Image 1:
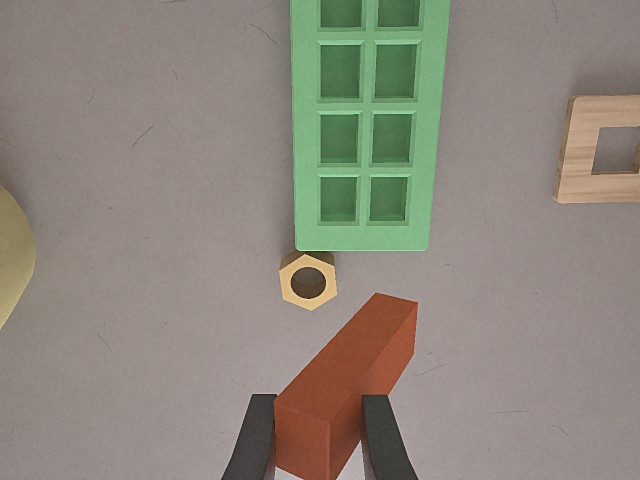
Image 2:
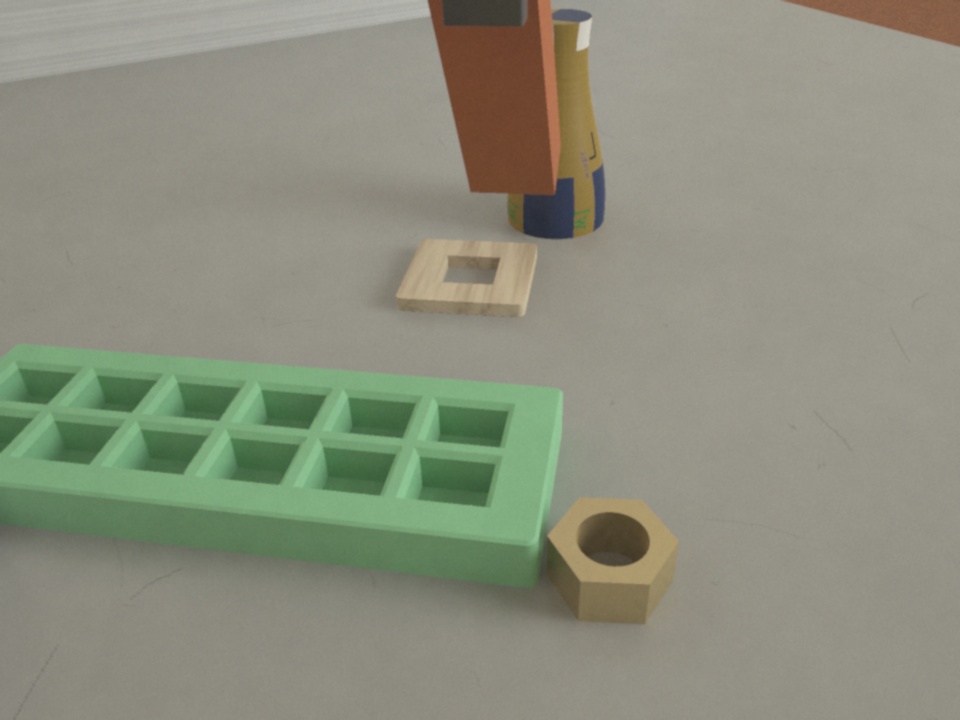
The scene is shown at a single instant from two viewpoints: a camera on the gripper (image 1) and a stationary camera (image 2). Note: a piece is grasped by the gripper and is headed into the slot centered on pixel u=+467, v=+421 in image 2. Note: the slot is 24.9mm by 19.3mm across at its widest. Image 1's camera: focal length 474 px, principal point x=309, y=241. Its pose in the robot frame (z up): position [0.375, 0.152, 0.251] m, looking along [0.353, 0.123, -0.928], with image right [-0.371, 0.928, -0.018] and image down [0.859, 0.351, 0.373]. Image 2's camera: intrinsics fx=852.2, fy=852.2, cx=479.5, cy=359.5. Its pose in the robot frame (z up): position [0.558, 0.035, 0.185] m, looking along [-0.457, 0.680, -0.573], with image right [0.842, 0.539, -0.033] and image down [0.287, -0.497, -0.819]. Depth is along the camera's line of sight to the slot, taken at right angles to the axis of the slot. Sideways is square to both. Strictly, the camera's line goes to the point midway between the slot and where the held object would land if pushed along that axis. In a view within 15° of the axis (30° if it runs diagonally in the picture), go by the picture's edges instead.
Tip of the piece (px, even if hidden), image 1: x=395, y=322
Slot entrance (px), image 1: x=388, y=200
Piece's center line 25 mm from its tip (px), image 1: x=368, y=357
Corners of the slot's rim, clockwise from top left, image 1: x=371, y=177, x=408, y=177, x=405, y=222, x=369, y=222
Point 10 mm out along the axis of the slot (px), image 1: x=391, y=206
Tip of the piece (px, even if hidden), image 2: x=516, y=170
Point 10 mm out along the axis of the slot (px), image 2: x=466, y=397
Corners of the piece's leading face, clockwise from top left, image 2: x=481, y=147, x=558, y=148, x=552, y=194, x=473, y=192
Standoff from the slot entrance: 93 mm
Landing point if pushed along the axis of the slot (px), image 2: x=518, y=444
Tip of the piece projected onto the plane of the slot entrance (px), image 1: x=370, y=232
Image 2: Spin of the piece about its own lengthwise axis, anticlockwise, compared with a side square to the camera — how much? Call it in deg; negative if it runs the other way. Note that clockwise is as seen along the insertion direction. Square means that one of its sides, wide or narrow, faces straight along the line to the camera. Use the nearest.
-13
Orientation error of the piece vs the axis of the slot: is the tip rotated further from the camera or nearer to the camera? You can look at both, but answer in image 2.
Further
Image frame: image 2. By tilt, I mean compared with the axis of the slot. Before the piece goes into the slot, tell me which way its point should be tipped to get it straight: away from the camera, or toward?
Toward
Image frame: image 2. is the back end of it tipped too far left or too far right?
left
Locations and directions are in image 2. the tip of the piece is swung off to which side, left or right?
right
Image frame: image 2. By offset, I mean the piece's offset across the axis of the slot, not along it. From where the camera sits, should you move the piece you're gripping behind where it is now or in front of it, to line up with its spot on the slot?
Behind
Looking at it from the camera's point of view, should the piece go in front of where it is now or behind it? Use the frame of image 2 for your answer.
behind
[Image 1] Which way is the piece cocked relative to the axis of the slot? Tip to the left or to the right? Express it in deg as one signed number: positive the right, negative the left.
+26
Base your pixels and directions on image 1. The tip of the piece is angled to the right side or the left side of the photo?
It is angled to the right side.
